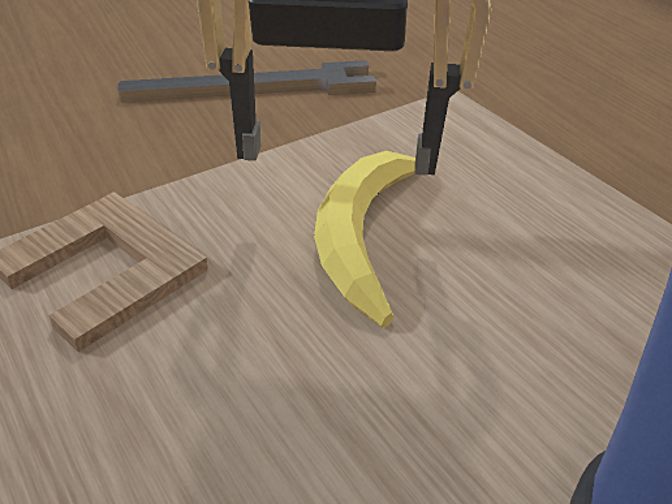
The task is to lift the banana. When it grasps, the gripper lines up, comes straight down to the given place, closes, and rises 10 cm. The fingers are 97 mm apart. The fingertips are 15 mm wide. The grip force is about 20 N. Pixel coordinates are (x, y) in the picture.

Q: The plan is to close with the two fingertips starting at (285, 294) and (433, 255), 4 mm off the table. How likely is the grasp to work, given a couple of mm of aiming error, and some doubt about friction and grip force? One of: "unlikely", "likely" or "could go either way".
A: likely
